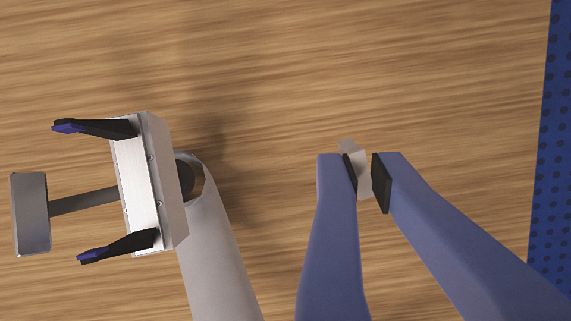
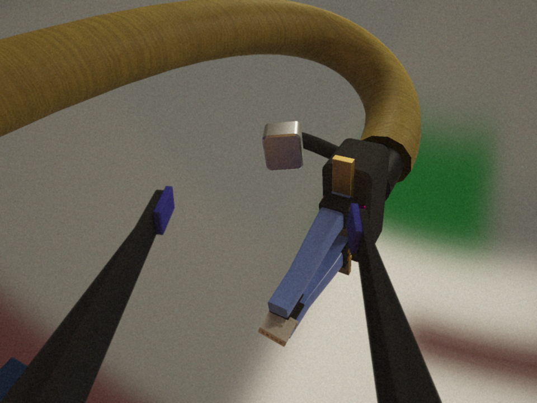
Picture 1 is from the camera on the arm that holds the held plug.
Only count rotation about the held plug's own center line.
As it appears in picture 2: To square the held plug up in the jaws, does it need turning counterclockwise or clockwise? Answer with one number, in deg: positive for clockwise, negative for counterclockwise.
-15.4
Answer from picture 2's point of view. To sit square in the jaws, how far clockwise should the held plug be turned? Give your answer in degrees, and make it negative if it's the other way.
-15.4
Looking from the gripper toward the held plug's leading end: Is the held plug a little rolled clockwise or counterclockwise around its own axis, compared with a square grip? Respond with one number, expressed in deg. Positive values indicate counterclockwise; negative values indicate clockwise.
15.4
